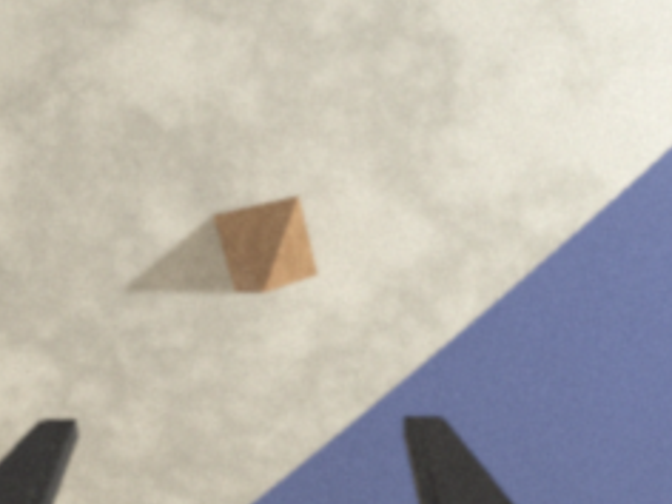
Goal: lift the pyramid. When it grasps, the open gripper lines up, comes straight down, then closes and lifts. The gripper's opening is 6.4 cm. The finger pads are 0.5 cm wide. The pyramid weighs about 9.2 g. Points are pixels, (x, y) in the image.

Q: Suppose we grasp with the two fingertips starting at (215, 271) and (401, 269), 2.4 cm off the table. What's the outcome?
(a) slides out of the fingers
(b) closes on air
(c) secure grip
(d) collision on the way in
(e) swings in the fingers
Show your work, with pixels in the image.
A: Way in: clear.
The fingers overlap it by 1.8 cm from their tips.
Width at the pads: 1.5 cm
Once gripped, the pads press on it about 20° from head-on.
Weight: about 9.2 g
Center of mass: (265, 256), 0.1 cm horizontally from the middle of where it's gripped
The pads can hold that.
Answer: c
